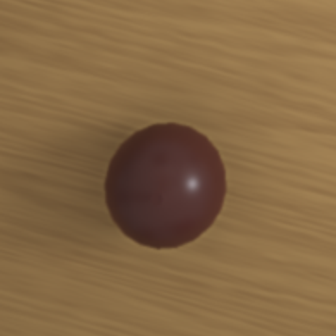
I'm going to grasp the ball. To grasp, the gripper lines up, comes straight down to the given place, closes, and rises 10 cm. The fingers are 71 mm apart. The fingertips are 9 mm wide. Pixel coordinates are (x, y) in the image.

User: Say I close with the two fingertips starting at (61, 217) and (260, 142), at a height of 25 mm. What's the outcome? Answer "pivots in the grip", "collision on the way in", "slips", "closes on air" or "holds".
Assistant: holds
